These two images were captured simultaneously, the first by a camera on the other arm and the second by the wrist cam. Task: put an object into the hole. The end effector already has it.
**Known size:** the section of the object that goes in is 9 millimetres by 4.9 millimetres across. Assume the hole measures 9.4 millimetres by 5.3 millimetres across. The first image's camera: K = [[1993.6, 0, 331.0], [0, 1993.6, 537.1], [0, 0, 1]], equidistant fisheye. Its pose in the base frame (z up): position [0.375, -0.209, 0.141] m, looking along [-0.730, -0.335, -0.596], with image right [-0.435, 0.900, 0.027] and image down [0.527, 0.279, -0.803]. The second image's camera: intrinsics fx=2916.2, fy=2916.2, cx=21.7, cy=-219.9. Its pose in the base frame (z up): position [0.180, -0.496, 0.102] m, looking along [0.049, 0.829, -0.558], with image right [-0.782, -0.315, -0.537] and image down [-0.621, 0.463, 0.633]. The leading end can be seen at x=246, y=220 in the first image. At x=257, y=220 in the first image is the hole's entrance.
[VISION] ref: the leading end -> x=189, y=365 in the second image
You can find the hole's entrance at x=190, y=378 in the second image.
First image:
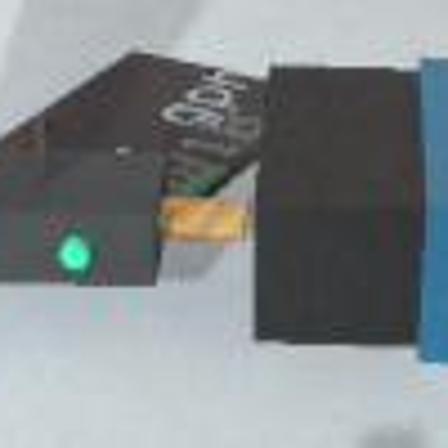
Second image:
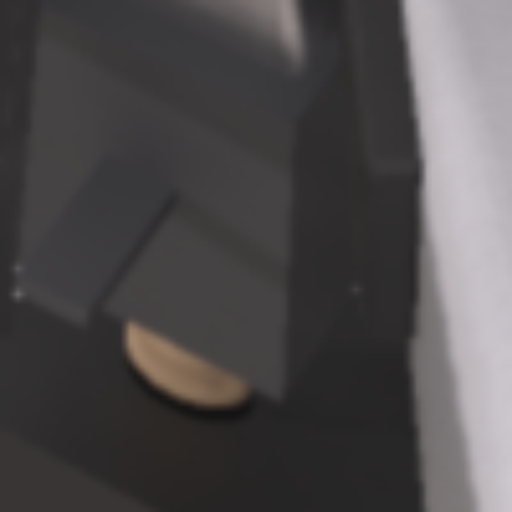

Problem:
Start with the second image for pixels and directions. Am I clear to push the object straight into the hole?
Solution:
Yes. It's lined up and straight, so push it straight in.

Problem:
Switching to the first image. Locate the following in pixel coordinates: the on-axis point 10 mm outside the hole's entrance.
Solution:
x=185, y=218

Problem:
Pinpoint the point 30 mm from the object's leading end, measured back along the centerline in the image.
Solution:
x=31, y=215

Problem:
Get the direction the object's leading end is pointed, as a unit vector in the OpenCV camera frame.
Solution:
[1.00, 0.03, 0.00]

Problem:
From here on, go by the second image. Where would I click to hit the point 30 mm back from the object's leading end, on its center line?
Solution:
x=189, y=89

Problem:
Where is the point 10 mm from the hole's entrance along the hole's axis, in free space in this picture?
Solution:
x=190, y=295

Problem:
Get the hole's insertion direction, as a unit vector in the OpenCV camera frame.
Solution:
[0.04, 0.68, 0.73]

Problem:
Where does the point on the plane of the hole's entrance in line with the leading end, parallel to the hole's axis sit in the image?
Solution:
x=189, y=377

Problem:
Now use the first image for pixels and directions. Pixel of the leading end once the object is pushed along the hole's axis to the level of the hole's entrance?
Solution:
x=257, y=221
